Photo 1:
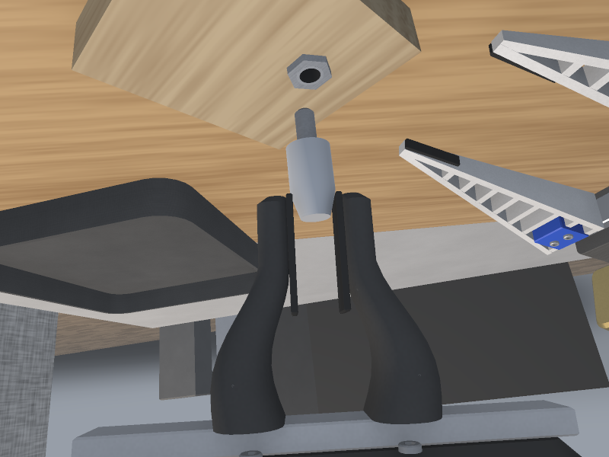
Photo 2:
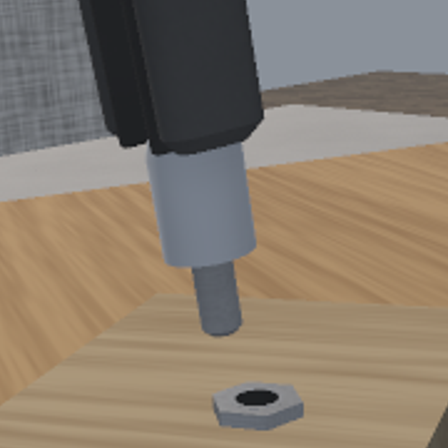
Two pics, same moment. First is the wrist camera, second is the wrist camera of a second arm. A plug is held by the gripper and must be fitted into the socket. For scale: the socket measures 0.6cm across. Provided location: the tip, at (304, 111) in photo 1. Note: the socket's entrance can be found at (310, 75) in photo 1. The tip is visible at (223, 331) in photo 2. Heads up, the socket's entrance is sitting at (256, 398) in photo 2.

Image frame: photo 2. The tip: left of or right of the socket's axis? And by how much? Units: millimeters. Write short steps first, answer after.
Tip at (223, 331), socket at (256, 398)
Gap along the axis ≈ 9.3 mm
Pushed straight in, it lands at (226, 396)
Its miss has a component of 30.1 px left
Scale that way ≈ 7.38 px/mm
Offset = 30.1 / 7.38 = 4.1 mm
Answer: Left, 4.1 mm

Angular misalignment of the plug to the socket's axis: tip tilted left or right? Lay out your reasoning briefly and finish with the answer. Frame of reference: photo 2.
Tip at (223, 331)
20 mm back along its center line: (198, 183)
If it were straight, that would be at (214, 180)
The difference has a component of 16.3 px left
At about 7.97 px/mm, that's 16.3 / 7.97 = 2.0 mm
Its back end leans asin(2.0 / 20) = 6° that way, so its tip points right
Answer: Right

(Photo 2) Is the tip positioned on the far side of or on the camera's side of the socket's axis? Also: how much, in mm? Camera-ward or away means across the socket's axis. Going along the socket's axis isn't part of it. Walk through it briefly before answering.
Photo 2: tip at (223, 331), socket at (256, 398)
Photo 1: tip at (304, 111), socket at (310, 75)
Let g be the gap along the axis, d the offset away from photo 2's camera, and s the offset to the right in photo 2
s ≈ -4.1 mm
In photo 2 it looks 9.0 mm out along the axis: 0.93 g + 0.37 d + 0.01 s = 9.0
In photo 1 it looks -3.1 mm across the axis (right is positive): -0.87 d + 0.49 s = -3.1
Solving: g = 9.2 mm, d = 1.3 mm
Answer: Far side, 1.3 mm
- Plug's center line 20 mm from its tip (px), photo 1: (311, 178)
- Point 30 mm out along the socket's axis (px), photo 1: (323, 170)
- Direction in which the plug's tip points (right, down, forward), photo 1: [-0.10, -0.96, 0.25]
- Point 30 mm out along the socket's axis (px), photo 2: (247, 173)
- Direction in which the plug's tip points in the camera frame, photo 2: [0.18, 0.89, 0.42]
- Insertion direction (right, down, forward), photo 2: [0.08, 0.91, 0.41]
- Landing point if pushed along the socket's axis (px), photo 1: (300, 84)
